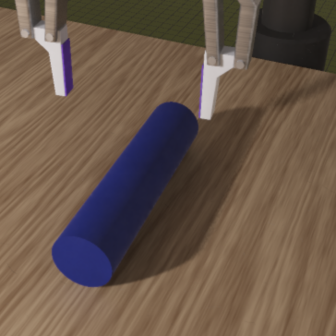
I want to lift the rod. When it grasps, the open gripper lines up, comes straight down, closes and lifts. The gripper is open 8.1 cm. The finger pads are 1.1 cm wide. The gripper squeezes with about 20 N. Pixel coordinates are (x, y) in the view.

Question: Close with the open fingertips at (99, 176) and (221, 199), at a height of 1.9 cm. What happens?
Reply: It's held firmly, and lifts cleanly.
